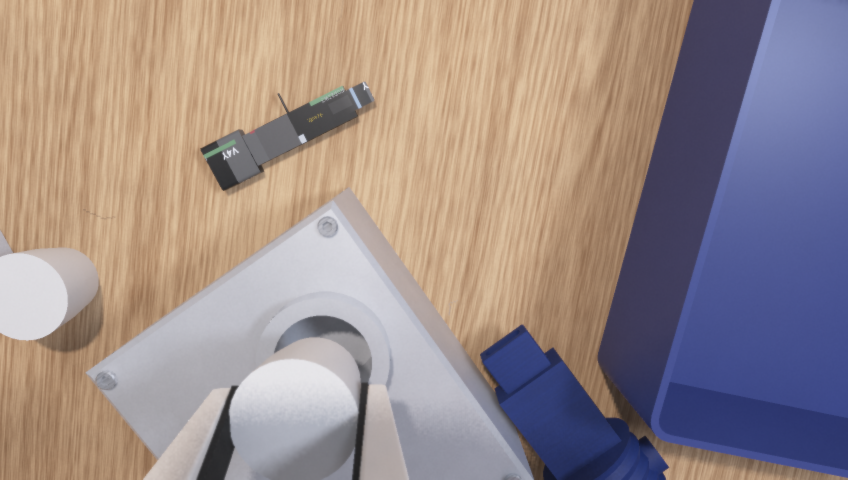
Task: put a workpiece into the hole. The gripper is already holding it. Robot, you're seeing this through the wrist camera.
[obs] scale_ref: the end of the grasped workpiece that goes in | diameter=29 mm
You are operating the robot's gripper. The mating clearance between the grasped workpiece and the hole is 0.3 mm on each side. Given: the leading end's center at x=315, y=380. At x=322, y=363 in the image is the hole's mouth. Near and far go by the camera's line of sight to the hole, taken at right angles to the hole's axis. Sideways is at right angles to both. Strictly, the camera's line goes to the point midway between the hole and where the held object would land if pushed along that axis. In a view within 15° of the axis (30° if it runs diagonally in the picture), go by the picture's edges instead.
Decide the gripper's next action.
Tilt the workpiece's tail end 2 degrees right, pivoting on its leading end. Then push it straight in.

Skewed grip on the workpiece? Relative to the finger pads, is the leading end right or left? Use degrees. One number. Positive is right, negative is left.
2

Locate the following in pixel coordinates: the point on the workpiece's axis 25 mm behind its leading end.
x=296, y=417

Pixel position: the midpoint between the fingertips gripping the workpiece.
x=302, y=399

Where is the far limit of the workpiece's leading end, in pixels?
x=300, y=420

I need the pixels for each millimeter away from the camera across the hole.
3.2

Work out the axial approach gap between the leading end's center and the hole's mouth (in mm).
13.3 mm

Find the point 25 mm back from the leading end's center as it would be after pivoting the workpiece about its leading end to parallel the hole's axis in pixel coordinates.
x=300, y=420

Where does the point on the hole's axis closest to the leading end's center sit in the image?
x=316, y=380

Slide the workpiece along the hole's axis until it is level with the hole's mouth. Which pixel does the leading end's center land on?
x=322, y=363
